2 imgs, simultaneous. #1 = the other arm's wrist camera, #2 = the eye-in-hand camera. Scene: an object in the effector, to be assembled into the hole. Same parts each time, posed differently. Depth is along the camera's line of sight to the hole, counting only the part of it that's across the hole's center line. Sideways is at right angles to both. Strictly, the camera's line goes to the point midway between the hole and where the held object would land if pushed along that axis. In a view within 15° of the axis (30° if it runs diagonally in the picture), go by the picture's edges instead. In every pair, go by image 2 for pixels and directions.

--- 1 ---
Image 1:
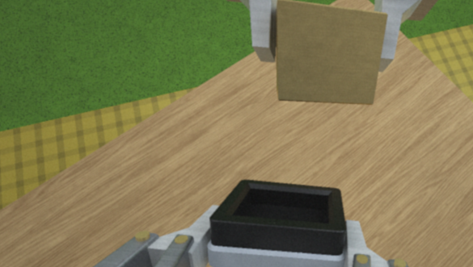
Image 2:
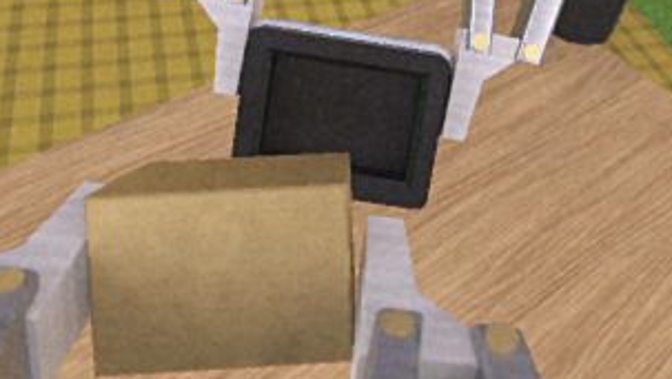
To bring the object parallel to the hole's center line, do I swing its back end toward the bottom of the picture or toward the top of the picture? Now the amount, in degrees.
down, 5°

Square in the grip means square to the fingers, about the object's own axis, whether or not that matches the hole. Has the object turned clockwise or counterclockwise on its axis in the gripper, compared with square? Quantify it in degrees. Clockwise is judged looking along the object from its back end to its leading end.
counterclockwise, 10°

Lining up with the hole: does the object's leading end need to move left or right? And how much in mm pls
right, 15 mm

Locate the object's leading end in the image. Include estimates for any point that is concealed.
[253, 225]

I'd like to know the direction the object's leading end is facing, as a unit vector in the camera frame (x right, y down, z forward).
[-0.04, -0.04, 1.00]

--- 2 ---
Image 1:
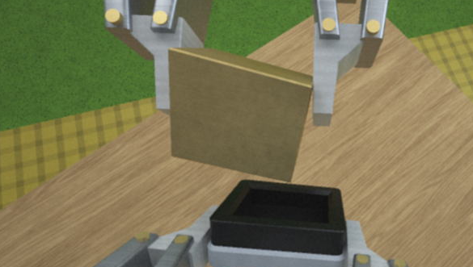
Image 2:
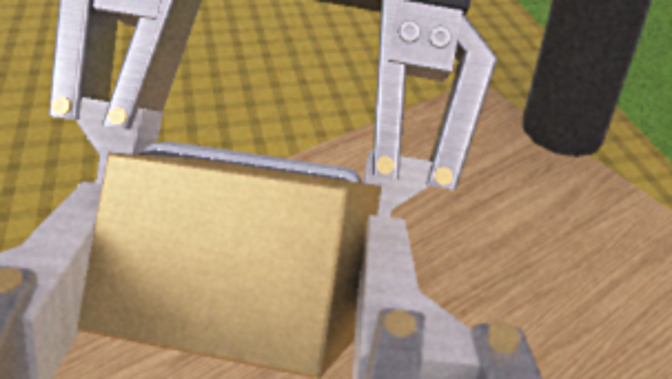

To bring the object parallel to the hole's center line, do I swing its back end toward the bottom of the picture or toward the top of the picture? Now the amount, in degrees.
down, 7°

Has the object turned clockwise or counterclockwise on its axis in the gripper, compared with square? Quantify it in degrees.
clockwise, 1°

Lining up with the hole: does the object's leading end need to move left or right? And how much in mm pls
left, 18 mm

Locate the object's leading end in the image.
[276, 241]

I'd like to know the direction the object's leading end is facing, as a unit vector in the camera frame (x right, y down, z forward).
[0.16, 0.15, 0.98]

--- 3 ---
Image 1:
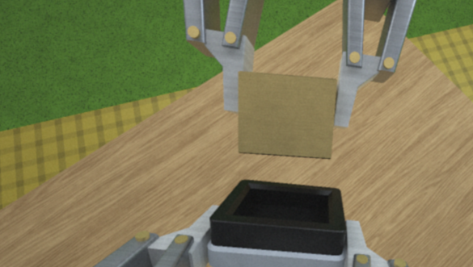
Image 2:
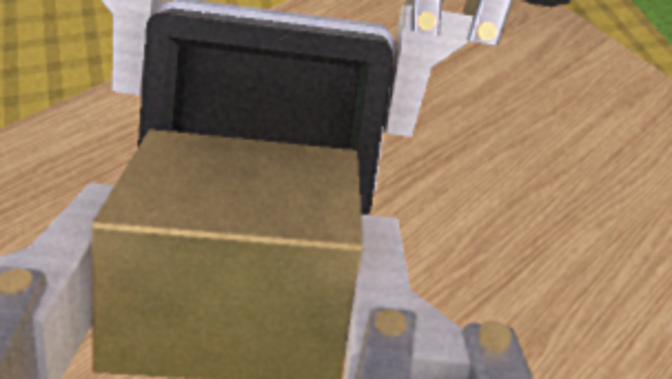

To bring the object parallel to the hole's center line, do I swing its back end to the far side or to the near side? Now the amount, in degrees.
near side, 8°

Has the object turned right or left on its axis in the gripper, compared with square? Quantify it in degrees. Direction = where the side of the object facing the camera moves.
right, 1°

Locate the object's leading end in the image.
[249, 201]

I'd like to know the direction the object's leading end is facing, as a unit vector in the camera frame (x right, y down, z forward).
[-0.07, -0.35, 0.93]

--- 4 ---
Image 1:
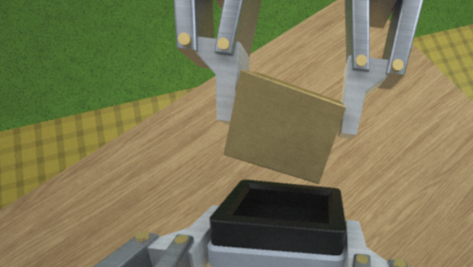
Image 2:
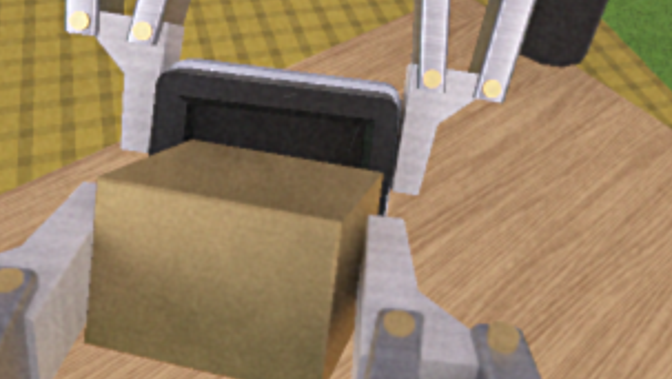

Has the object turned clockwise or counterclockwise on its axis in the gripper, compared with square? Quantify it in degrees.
0°

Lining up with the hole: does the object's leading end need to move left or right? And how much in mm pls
left, 6 mm

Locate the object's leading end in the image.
[278, 222]

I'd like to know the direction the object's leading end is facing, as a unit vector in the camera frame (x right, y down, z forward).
[0.18, -0.09, 0.98]

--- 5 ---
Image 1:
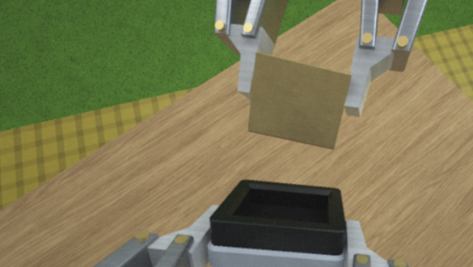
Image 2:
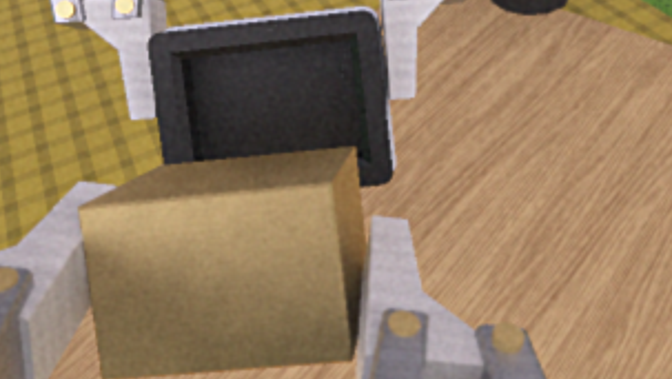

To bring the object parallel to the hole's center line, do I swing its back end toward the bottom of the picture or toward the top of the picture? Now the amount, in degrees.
0°

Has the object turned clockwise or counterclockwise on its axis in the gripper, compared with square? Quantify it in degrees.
counterclockwise, 14°

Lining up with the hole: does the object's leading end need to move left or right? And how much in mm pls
left, 2 mm

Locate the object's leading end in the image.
[265, 223]

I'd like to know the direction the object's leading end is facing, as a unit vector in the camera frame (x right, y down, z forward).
[0.06, -0.07, 1.00]

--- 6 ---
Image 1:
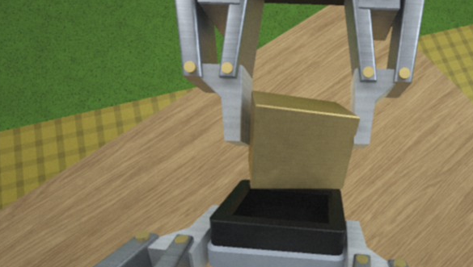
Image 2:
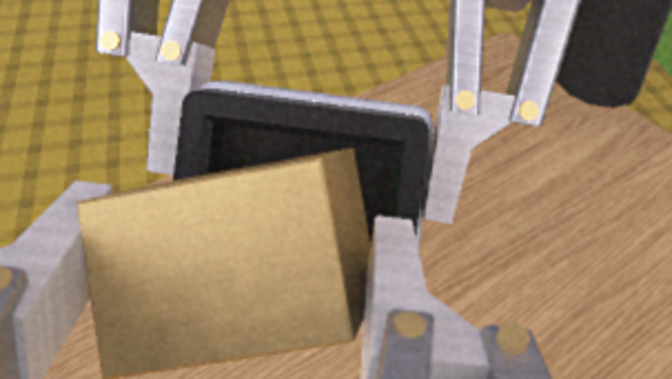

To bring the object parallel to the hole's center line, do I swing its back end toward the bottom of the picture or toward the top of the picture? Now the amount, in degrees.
down, 5°

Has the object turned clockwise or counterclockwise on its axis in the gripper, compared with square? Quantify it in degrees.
counterclockwise, 18°

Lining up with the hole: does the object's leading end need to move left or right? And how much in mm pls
right, 3 mm

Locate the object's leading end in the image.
[269, 233]

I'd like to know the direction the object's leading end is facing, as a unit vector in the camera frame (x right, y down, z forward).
[0.10, 0.06, 0.99]
